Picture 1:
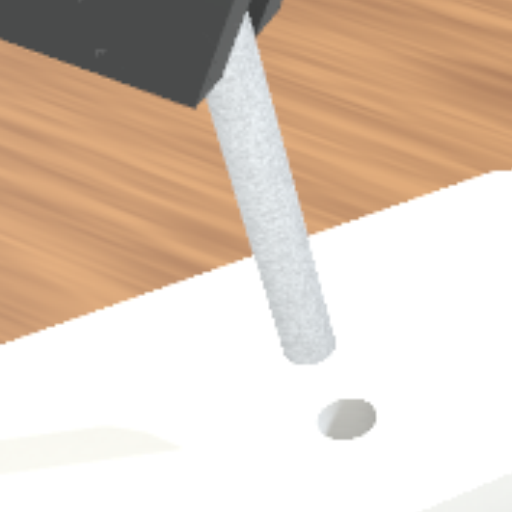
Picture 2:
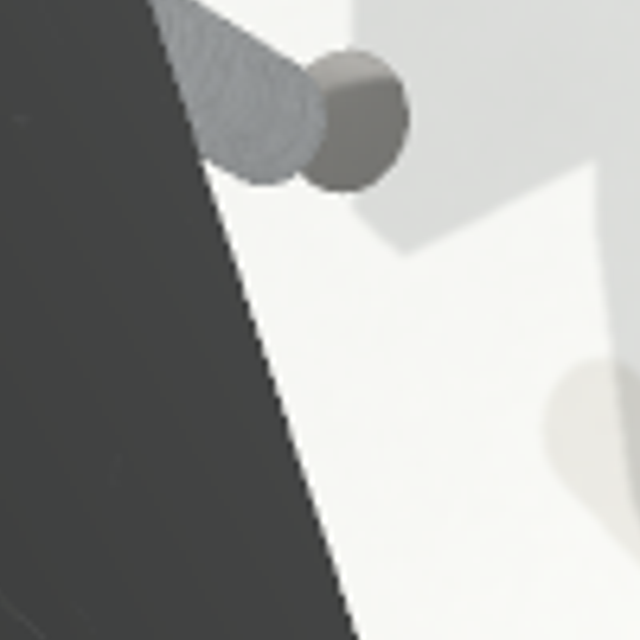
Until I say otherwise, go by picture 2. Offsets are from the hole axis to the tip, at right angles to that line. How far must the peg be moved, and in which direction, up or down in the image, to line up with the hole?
1.2 mm up
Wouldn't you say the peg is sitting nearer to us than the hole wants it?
Yes
